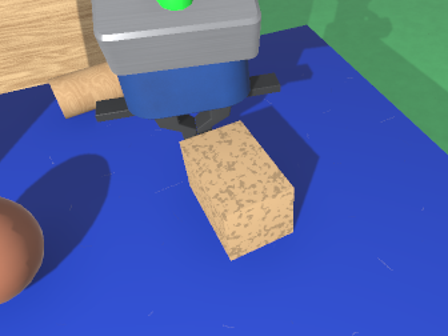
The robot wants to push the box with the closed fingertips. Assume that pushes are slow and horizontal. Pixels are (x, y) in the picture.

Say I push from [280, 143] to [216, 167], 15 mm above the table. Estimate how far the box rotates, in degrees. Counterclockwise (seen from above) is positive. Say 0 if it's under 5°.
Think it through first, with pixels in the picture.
In the picture, it goes mostly left.
The center of mass is at [235, 186]. Projected to the push's height, it's at [236, 193].
The push's line passes above the center of mass.
Pushing left, above the center of mass, turns it counterclockwise.
Answer: 49
